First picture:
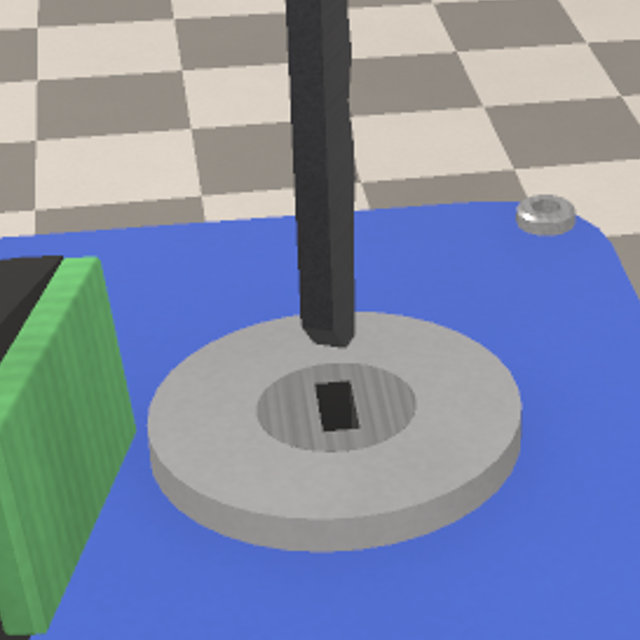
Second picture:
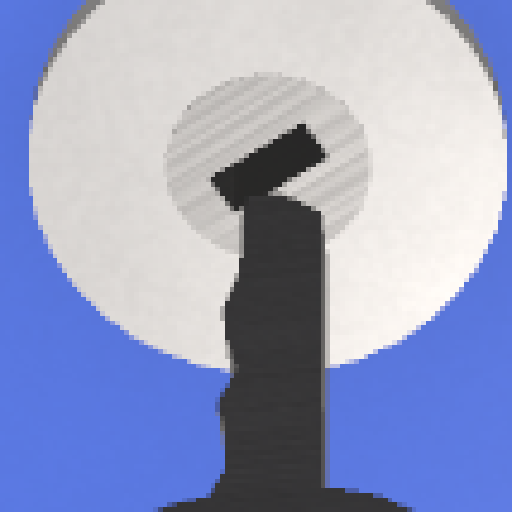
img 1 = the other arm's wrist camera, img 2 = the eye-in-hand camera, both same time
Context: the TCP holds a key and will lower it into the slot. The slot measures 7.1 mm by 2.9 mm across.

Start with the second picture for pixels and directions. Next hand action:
Turn the key 27° counterclockwise, as seen from its tail end. Then guide it straight in.
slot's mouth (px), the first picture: [336, 406]
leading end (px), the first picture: [334, 339]
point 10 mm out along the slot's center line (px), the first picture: [332, 299]
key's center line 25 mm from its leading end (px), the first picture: [323, 47]
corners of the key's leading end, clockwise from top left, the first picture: [323, 330], [355, 335], [345, 348], [314, 343]
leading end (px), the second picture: [267, 214]
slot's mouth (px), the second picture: [268, 167]
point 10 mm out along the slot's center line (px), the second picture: [266, 243]
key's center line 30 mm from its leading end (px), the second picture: [259, 479]
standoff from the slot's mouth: 6.3 mm
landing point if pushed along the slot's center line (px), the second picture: [269, 167]
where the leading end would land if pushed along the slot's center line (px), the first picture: [337, 406]
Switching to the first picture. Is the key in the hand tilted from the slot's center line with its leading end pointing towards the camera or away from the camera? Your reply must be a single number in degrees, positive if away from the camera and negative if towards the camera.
0
